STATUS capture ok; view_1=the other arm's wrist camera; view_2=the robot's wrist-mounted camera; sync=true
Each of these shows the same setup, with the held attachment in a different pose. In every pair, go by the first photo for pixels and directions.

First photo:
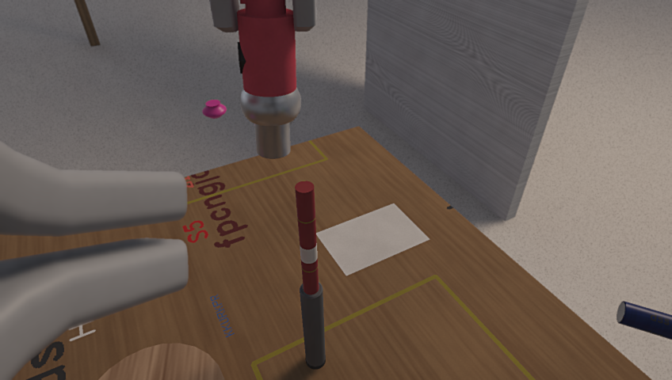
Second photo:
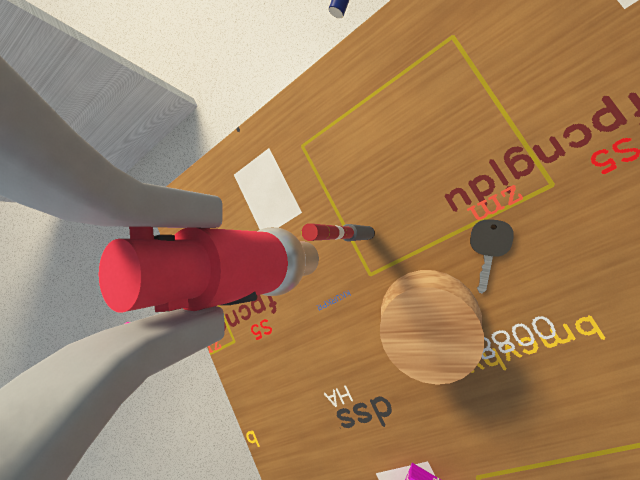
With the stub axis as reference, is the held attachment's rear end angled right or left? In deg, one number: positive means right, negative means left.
3
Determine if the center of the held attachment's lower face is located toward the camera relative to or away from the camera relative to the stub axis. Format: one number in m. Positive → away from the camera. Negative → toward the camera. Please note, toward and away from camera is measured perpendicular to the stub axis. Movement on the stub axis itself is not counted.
-0.0059
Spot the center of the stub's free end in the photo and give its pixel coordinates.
[304, 186]
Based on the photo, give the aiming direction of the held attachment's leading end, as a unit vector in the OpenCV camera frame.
[-0.03, 0.84, 0.54]

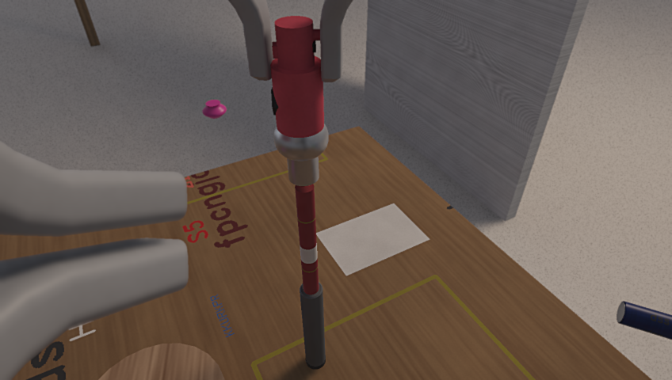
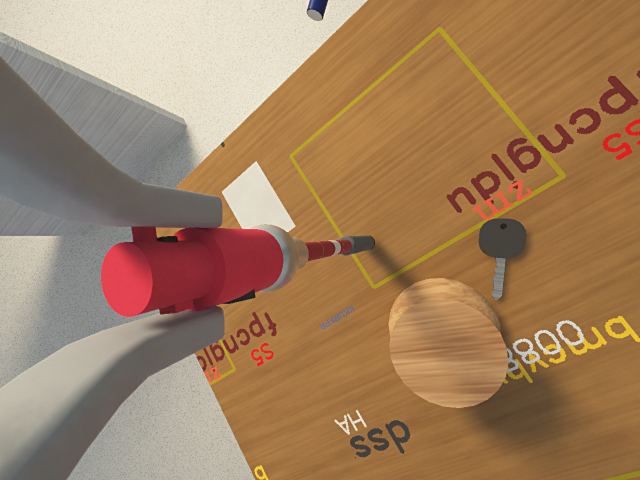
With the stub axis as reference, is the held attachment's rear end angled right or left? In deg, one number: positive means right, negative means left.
0
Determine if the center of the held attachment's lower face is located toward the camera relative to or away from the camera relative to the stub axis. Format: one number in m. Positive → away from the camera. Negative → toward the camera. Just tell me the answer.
0.0000
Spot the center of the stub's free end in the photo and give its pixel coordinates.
[304, 186]
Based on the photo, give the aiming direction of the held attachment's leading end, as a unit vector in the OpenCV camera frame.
[0.00, 0.78, 0.62]

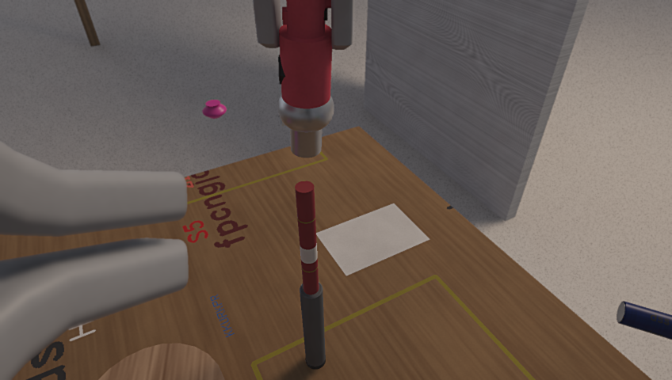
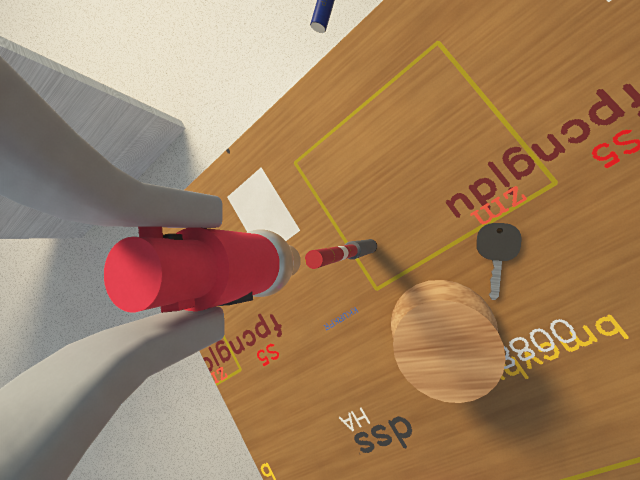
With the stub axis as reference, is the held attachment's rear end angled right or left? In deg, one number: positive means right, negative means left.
3
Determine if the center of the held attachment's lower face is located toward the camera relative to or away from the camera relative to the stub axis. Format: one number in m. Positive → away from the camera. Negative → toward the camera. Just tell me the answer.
0.0049
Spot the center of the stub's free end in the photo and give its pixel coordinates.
[304, 186]
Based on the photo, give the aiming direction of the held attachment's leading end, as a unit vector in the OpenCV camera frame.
[-0.05, 0.74, 0.68]

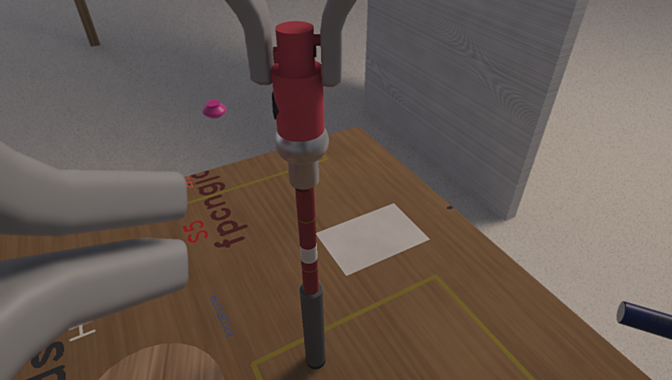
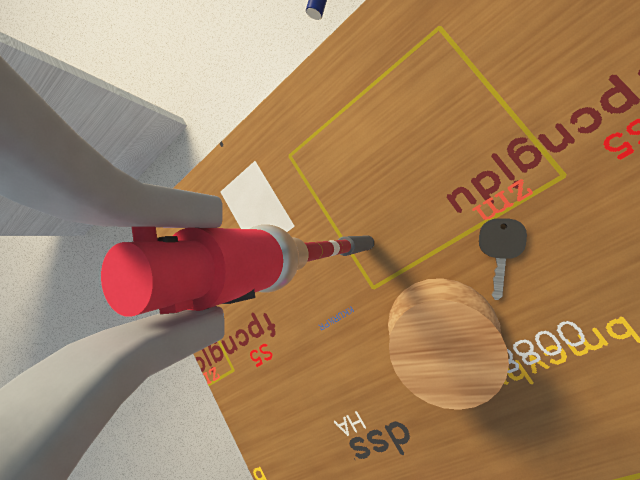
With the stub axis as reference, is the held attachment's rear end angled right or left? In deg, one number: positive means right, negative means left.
0
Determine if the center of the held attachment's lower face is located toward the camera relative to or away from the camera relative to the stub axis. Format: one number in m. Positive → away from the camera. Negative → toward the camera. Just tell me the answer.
0.0000
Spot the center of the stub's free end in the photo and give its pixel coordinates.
[304, 186]
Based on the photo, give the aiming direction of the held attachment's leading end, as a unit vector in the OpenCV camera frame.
[0.00, 0.78, 0.62]
